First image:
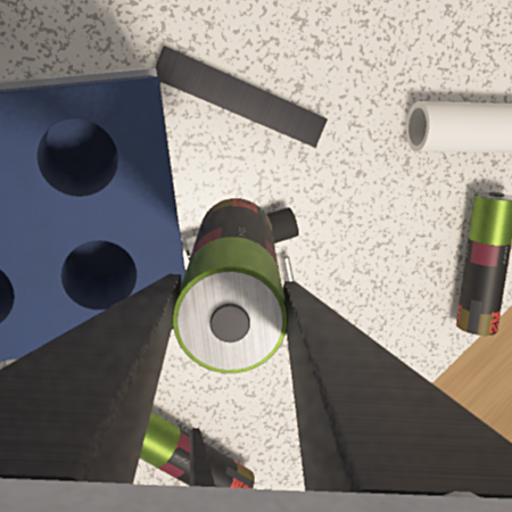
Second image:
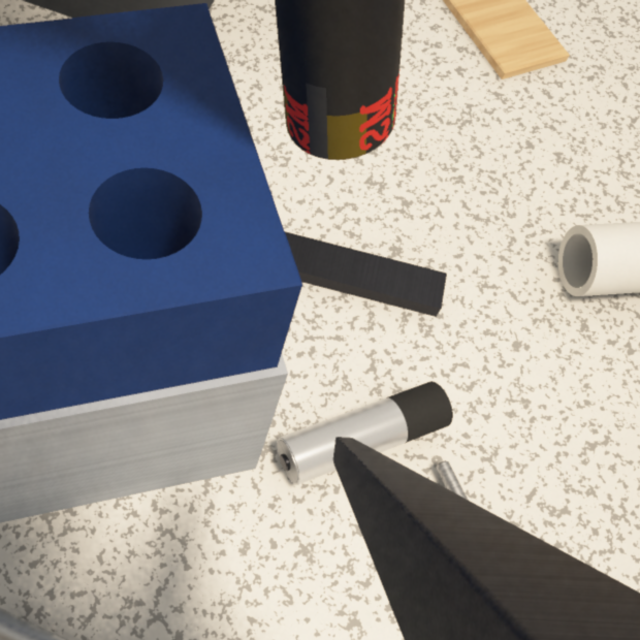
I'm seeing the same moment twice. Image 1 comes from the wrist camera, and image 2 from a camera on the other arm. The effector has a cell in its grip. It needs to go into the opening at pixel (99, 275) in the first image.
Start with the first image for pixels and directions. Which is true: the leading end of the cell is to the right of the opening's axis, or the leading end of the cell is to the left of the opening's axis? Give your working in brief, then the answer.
Tip at [235, 233], opening at [99, 275]
Gap along the axis ≈ 8.1 mm
Pushed straight in, it lands at [230, 226]
Its miss has a component of 139.8 px right
Scale that way ≈ 3.42 px/mm
Offset = 139.8 / 3.42 = 40.9 mm
Final answer: Right
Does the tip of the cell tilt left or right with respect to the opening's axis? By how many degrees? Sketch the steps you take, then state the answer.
Tip at [235, 233]
50 mm back along its center line: [232, 287]
If it were straight, that would be at [281, 291]
The difference has a component of 45.7 px left
At about 4.65 px/mm, that's 45.7 / 4.65 = 9.8 mm
Its rear end leans asin(9.8 / 50) = 11° that way, so its tip points right
Final answer: Right, 11°
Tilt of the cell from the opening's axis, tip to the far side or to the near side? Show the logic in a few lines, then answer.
If it were straight, the cell would be seen about 19° from end-on
It's seen about 13° from end-on
Its rear end leans 19 - 13 = 6° to the near side, so its tip points to the far side
Final answer: Far side
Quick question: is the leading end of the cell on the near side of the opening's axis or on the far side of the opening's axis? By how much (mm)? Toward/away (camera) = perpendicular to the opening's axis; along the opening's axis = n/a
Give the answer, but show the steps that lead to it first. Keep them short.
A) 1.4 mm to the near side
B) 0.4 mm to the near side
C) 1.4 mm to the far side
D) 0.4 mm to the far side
The first image: tip at [235, 233], opening at [99, 275]
The second image: tip at [340, 118], opening at [145, 212]
Let g be the gap along the axis, d the offset away from the first image's camera, and s the offset to the right in the first image
s ≈ 40.9 mm
In the first image it looks -12.2 mm out along the axis: 0.31 g + 0.89 d - 0.33 s = -12.2
In the second image it looks 17.9 mm out along the axis: 0.61 g - 0.74 d + 0.29 s = 17.9
Solving: g = 8.2 mm, d = -1.4 mm
Final answer: A
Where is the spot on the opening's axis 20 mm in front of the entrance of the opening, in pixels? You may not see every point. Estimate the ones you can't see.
[99, 299]
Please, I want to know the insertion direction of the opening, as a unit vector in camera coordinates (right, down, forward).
[-0.25, -0.27, 0.93]
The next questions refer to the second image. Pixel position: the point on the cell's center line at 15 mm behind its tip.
[339, 57]
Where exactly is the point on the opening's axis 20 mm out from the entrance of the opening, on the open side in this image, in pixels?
[145, 137]
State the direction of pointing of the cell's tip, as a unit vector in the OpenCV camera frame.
[0.14, 0.42, 0.90]
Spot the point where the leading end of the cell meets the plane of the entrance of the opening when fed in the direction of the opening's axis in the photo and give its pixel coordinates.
[331, 148]
